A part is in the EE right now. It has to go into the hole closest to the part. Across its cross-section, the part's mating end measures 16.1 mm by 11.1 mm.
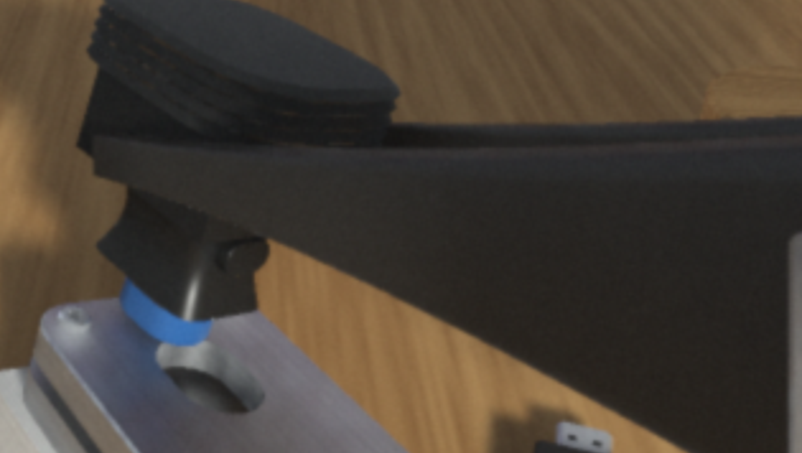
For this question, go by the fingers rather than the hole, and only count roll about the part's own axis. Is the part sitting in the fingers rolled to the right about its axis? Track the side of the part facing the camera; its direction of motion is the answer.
yes
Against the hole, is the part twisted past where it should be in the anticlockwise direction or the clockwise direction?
anticlockwise
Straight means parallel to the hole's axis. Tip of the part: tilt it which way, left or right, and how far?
2° to the right
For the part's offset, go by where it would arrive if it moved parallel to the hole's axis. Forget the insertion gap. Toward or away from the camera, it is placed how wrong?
Too far away from the camera
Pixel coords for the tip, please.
(162, 318)
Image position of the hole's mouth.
(210, 374)
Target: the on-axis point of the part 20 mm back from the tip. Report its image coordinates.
(199, 201)
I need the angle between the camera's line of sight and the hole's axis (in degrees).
59
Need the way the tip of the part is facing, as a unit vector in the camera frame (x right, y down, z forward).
[-0.29, 0.93, 0.21]
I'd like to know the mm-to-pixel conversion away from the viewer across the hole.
3.8
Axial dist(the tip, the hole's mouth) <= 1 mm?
yes
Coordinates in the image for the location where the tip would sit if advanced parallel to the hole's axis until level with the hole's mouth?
(161, 320)
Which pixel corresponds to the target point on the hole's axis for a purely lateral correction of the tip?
(210, 371)
